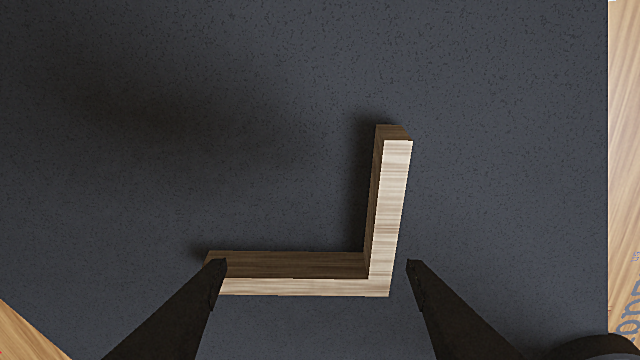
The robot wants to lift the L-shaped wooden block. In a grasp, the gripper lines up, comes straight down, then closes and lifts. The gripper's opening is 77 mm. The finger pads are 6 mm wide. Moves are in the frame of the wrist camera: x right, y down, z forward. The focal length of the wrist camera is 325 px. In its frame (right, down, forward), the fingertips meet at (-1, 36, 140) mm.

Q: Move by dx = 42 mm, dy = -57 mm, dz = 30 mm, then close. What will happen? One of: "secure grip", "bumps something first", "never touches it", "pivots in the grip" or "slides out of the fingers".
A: secure grip

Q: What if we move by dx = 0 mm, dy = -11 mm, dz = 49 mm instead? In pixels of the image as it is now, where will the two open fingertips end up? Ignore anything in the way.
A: (250, 222) and (383, 223)

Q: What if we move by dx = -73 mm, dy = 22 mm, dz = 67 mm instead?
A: (141, 270) and (263, 270)
